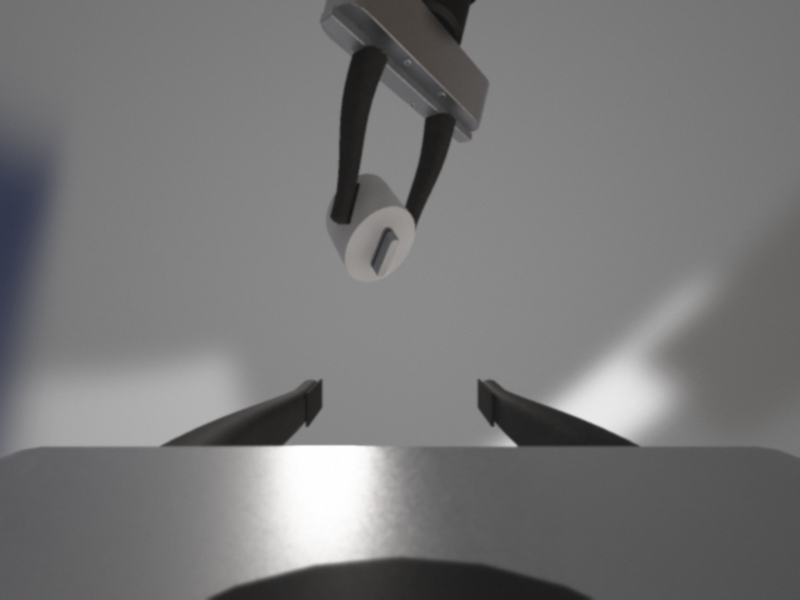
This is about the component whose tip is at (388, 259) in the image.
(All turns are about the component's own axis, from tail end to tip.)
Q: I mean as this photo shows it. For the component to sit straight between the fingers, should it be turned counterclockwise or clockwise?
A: clockwise

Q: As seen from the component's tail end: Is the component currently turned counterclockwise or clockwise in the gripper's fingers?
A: clockwise

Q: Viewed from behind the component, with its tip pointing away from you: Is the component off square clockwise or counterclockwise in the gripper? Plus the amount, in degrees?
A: clockwise, 19°
